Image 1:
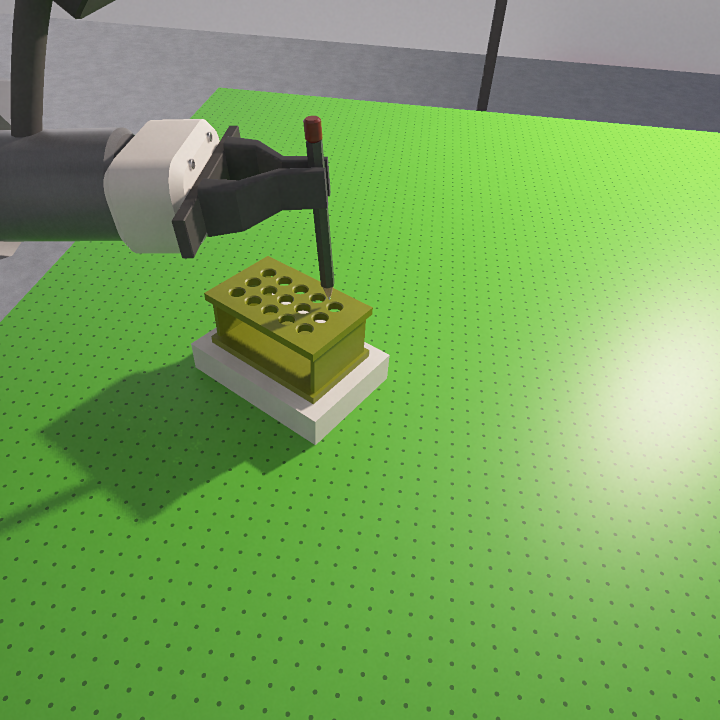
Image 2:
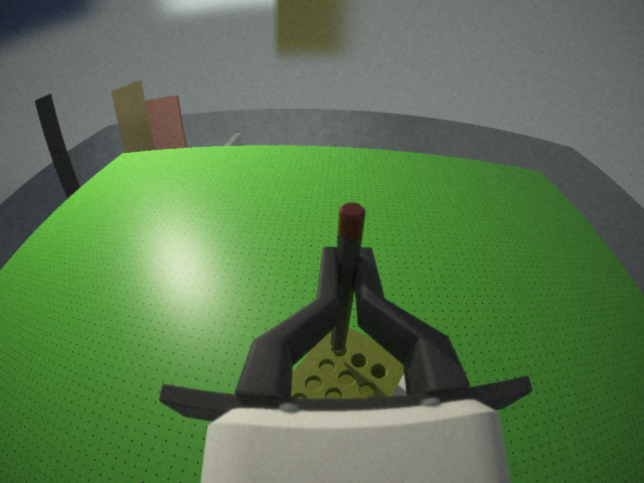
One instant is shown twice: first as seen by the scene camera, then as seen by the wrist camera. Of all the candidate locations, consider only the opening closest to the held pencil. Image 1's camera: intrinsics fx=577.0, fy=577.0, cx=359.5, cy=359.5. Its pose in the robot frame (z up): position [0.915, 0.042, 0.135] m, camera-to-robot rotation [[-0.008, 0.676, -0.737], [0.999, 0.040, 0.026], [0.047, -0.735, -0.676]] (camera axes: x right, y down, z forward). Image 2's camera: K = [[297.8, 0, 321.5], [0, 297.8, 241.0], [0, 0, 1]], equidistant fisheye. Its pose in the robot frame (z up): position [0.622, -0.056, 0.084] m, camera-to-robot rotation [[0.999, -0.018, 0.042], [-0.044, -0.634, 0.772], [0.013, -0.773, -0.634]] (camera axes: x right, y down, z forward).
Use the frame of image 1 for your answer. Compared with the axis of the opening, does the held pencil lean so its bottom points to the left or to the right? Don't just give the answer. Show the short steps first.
Bottom at x=329, y=299
50 mm back along its center line: x=322, y=224
If it were straight, that would be at x=330, y=224
The difference has a component of 8.3 px to the left
At about 1.86 px/mm, that's 8.3 / 1.86 = 4.5 mm
Its upper end leans asin(4.5 / 50) = 5° that way, so its bottom points to the right
Answer: Right
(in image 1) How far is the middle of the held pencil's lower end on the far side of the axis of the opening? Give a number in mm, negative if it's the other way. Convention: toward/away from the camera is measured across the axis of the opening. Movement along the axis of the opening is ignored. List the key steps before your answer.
Image 1: bottom at x=329, y=299, opening at x=334, y=306
Image 2: bottom at x=337, y=352, opening at x=339, y=349
Let g be the gap along the axis, d the offset away from image 1's camera, and s the offset to the right in image 1
s ≈ -3.4 mm
In image 1 it looks 4.1 mm out along the axis: 0.79 g + 0.61 d = 4.1
In image 2 it looks -1.4 mm across the axis (right is positive): -0.98 d - 0.21 s = -1.4
Solving: g = 3.5 mm, d = 2.2 mm
Answer: 2.2
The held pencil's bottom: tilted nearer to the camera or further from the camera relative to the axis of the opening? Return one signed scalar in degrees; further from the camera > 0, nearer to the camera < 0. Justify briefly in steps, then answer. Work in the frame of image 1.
If it were straight, the held pencil would be seen about 53° from end-on
It's seen about 54° from end-on
Its upper end leans 54 - 53 = 1° further from the camera, so its bottom points nearer to the camera
Answer: -1
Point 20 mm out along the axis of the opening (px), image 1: x=335, y=278
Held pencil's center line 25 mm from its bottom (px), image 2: x=339, y=332
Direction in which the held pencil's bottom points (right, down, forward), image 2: [-0.01, 0.71, 0.70]
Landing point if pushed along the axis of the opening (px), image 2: x=336, y=354
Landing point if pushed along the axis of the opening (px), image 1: x=329, y=304
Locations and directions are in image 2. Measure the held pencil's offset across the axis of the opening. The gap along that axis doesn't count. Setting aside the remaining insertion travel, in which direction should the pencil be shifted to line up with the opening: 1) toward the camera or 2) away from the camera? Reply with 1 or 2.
2
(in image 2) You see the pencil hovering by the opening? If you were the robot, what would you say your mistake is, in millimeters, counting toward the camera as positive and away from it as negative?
+3.8 mm
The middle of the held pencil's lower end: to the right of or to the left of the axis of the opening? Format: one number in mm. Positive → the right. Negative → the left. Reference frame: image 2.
-1.4
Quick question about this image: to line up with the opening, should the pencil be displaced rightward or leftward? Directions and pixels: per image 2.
It should be displaced rightward.
